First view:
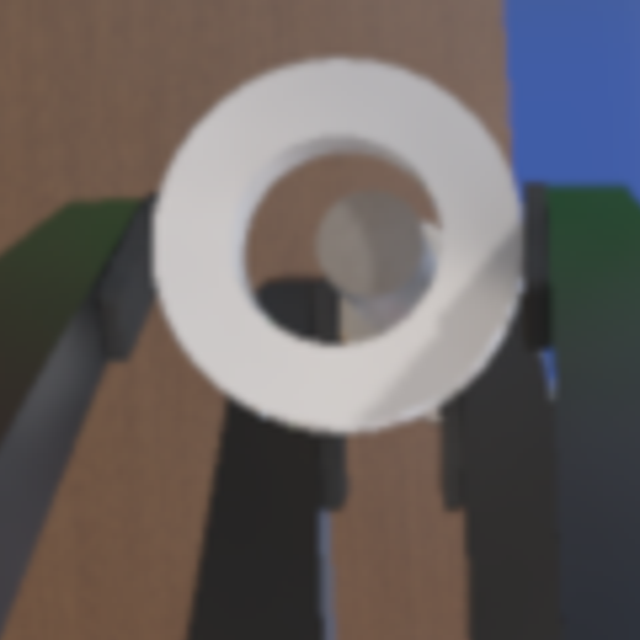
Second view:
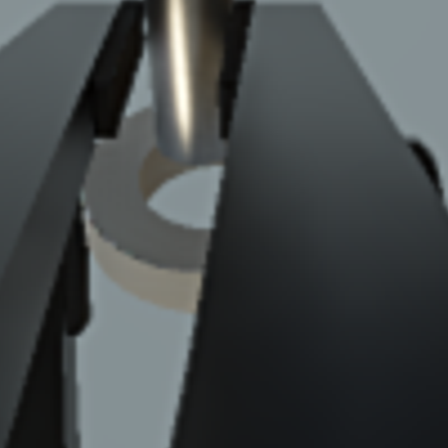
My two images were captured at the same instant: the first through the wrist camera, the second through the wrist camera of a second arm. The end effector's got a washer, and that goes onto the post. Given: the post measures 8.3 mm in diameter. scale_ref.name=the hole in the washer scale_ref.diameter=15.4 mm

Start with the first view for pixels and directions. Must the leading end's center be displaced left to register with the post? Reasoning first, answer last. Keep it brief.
Leading end at x=344, y=252, post at x=370, y=243
Gap along the axis ≈ 3.7 mm
Pushed straight on, it lands at x=349, y=259
Its miss has a component of 20.7 px left
Scale that way ≈ 12.99 px/mm
Offset = 20.7 / 12.99 = 1.6 mm
=> no

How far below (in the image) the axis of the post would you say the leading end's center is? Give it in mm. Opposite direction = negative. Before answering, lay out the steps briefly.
Leading end at x=344, y=252, post at x=370, y=243
Gap along the axis ≈ 3.7 mm
Pushed straight on, it lands at x=349, y=259
Its miss has a component of 16.1 px toward the bottom of the picture
Scale that way ≈ 12.92 px/mm
Offset = 16.1 / 12.92 = 1.2 mm
=> 1.2
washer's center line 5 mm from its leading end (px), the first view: x=336, y=241
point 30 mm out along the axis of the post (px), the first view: x=324, y=166
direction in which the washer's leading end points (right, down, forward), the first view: [0.01, 0.21, 0.98]
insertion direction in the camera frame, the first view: [0.01, 0.20, 0.98]
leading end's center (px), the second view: x=217, y=174
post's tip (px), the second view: x=199, y=137
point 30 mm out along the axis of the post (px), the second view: x=217, y=350
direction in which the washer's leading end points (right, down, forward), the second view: [0.00, -0.82, -0.58]
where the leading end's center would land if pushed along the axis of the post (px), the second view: x=215, y=145
